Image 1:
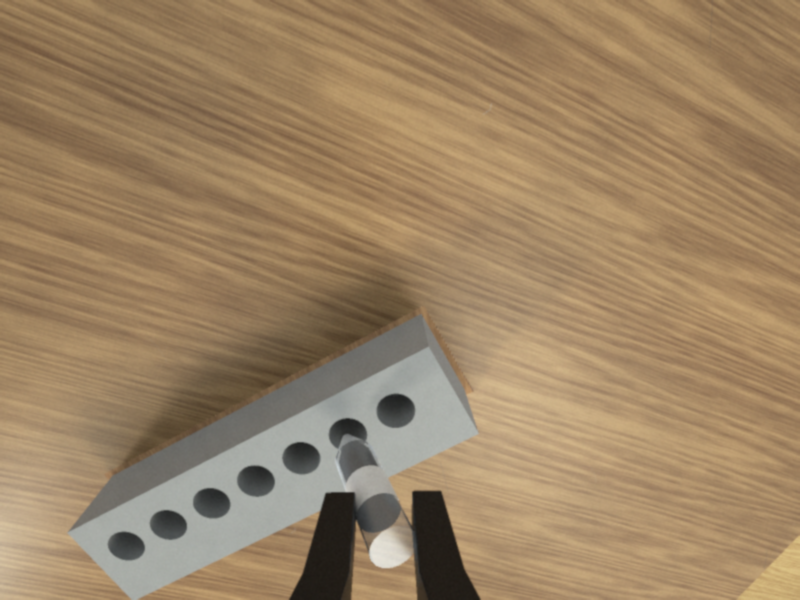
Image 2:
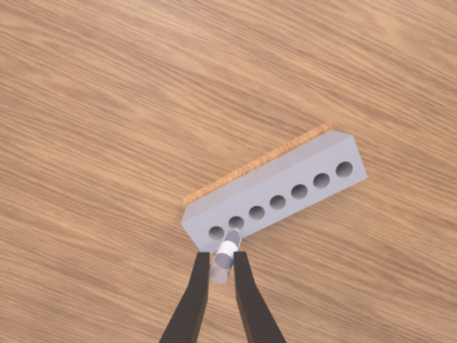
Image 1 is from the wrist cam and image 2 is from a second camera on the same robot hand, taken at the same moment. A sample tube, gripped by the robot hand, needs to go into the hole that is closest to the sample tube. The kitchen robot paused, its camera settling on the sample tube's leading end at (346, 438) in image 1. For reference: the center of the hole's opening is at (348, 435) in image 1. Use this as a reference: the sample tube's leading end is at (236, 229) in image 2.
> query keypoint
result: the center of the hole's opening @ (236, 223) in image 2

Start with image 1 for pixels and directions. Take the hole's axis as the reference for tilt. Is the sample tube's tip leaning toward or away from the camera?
It's leaning away from the camera.

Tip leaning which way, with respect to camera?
Away from the camera.

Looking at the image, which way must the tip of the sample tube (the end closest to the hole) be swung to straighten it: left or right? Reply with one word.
right

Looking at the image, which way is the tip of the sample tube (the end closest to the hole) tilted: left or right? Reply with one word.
left

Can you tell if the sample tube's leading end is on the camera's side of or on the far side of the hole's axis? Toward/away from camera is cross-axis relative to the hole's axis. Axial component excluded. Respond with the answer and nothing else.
camera's side

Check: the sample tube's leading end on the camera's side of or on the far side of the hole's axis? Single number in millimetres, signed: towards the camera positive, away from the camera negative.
2

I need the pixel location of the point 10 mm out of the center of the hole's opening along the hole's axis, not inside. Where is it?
(345, 454)

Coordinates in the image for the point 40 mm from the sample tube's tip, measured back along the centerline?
(387, 532)

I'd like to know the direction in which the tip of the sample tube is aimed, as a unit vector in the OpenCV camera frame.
[-0.33, -0.29, 0.90]

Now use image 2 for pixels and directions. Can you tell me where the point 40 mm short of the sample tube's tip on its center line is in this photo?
(220, 269)

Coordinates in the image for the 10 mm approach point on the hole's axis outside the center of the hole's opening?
(237, 231)

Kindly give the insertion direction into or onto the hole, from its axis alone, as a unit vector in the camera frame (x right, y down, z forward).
[-0.03, -0.31, 0.95]

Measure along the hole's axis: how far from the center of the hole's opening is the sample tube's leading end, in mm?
5 mm

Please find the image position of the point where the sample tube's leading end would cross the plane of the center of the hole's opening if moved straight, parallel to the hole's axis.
(236, 225)

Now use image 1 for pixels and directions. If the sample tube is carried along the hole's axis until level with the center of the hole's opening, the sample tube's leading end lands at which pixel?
(347, 429)
